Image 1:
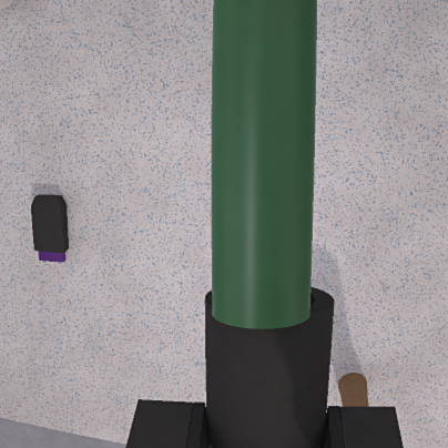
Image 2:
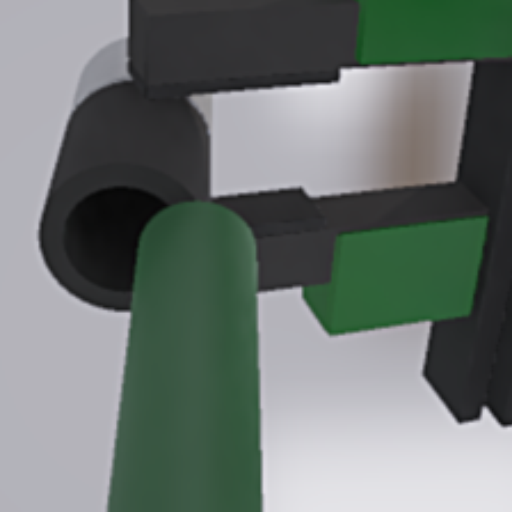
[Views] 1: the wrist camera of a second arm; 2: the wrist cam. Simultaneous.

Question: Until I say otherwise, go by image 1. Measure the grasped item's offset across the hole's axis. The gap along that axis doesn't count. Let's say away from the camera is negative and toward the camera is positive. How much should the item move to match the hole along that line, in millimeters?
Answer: -10.3 mm
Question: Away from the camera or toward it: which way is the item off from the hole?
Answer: toward
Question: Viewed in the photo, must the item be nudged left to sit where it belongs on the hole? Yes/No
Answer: No
